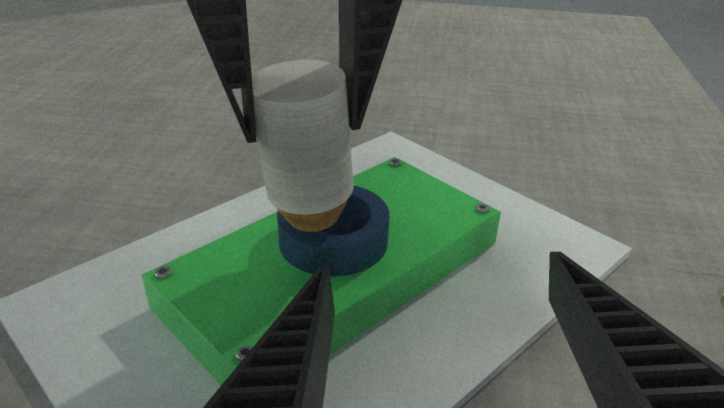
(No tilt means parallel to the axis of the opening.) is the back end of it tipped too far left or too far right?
left
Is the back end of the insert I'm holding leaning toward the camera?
Yes.
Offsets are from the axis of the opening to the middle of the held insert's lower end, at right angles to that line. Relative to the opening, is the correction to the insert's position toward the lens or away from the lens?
Away from the lens
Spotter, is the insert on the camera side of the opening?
Yes
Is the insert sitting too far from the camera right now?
No
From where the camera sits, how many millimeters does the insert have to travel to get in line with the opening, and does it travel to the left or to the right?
7.0 mm, to the right
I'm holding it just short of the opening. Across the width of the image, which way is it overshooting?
To the left.
